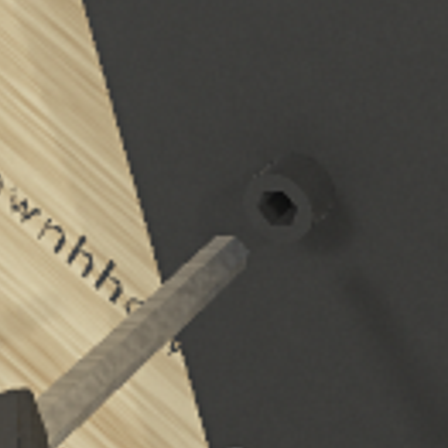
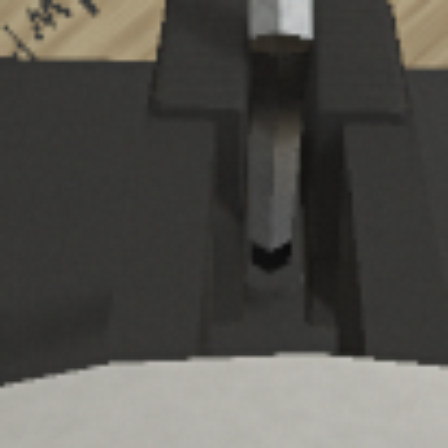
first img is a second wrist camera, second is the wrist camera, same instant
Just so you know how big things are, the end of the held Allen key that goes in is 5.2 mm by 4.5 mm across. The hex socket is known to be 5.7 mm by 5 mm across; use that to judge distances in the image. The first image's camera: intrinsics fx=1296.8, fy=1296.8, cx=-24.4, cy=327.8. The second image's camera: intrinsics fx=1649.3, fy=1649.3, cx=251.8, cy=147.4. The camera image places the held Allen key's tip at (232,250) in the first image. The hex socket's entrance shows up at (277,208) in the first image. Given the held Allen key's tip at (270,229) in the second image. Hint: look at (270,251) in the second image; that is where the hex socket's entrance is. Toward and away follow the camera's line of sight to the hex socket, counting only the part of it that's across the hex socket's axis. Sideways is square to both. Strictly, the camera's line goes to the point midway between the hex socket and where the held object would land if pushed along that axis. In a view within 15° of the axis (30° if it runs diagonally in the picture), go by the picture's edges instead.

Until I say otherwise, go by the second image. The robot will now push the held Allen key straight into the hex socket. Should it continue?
Yes. It's lined up and straight, so guide it straight in.
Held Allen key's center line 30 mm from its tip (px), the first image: (94,378)
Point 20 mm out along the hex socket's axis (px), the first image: (196,282)
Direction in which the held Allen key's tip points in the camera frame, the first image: [0.62, -0.50, 0.61]
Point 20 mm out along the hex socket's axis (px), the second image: (272,212)
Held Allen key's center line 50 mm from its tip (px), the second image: (276,97)
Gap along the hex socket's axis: 11.7 mm
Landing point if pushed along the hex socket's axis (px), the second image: (269,251)
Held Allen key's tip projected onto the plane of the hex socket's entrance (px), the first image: (277,209)
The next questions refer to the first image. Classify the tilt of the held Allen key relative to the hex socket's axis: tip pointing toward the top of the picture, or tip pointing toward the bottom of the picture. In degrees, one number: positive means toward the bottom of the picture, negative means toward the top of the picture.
-0.2
